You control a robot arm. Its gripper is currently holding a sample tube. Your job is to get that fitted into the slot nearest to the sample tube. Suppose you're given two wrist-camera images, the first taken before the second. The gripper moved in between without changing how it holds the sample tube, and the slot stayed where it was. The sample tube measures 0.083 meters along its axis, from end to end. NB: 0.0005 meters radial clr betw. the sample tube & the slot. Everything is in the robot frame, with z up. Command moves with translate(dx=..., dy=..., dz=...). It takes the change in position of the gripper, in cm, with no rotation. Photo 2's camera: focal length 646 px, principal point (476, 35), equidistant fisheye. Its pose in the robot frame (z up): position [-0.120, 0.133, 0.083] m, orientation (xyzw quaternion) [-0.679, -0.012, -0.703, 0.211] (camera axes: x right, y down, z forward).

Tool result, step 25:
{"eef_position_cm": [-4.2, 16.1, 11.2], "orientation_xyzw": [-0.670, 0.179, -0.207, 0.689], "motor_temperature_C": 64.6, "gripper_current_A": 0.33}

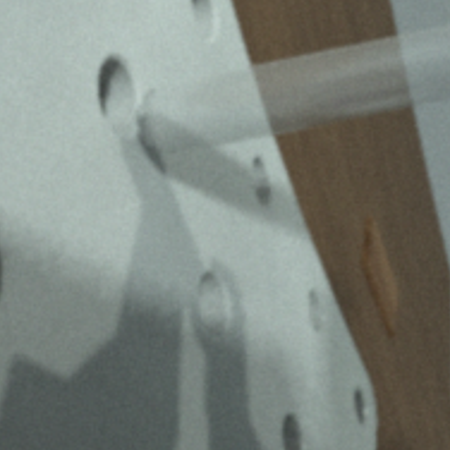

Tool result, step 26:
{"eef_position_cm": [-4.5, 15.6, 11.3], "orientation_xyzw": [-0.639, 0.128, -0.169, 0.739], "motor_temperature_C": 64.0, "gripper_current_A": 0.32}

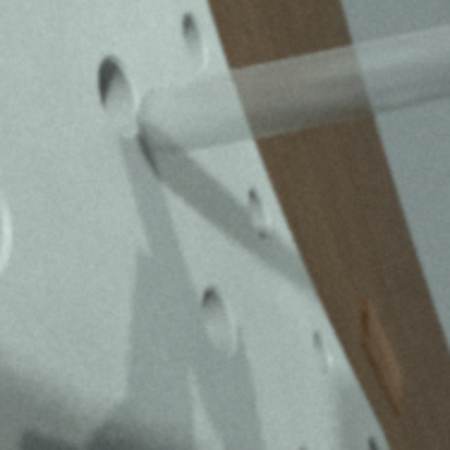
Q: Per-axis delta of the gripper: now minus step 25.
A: [-0.3, -0.5, 0.1]

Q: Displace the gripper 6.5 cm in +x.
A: translate(dx=6.5, dy=0.0, dz=0.0)
